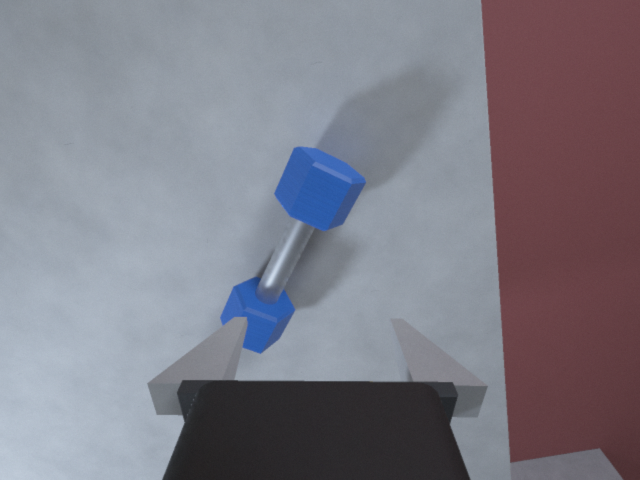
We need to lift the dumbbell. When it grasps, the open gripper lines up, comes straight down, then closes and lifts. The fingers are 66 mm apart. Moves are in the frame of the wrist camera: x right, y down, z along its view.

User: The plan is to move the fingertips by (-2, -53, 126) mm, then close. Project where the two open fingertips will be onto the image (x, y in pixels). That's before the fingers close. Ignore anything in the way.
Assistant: (277, 221) and (355, 222)

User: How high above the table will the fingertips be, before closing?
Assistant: 47 mm

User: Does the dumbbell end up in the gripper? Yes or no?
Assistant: No

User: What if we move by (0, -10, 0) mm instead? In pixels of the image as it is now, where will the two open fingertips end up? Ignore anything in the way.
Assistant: (247, 299) and (389, 300)

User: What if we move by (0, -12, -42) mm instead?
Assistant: (220, 314) and (414, 315)

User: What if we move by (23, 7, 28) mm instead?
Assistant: (300, 321) and (421, 322)

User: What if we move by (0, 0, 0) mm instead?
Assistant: (247, 320) and (389, 321)
